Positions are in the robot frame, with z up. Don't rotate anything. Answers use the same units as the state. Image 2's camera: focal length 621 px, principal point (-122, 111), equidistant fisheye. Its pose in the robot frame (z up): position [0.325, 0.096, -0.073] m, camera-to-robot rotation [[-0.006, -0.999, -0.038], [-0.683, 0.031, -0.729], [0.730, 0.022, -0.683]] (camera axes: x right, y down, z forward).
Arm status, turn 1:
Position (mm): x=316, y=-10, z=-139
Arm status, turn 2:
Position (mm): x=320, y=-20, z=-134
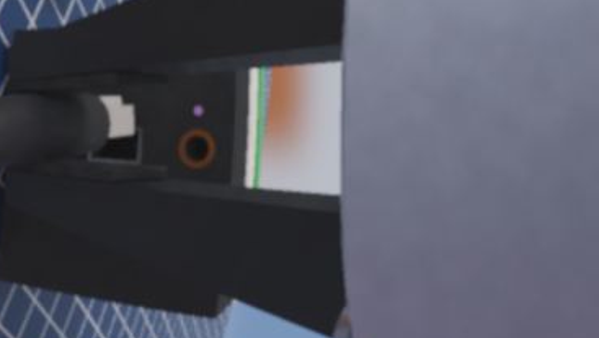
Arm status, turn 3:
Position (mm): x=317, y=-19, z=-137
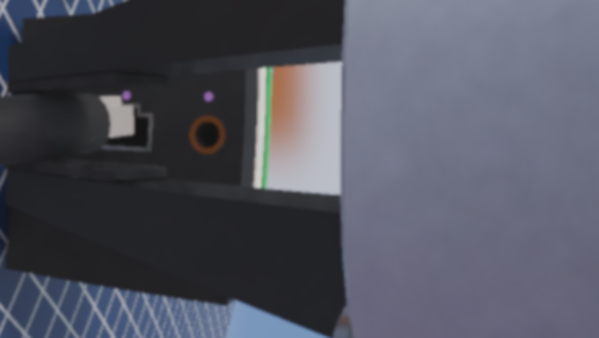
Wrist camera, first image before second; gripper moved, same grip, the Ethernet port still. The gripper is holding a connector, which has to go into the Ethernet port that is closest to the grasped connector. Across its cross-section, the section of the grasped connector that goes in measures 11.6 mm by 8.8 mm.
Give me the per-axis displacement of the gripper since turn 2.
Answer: x=-3, y=1, z=-3
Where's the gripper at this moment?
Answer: x=317, y=-19, z=-137
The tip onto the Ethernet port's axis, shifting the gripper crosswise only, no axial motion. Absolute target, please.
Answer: x=315, y=-19, z=-135
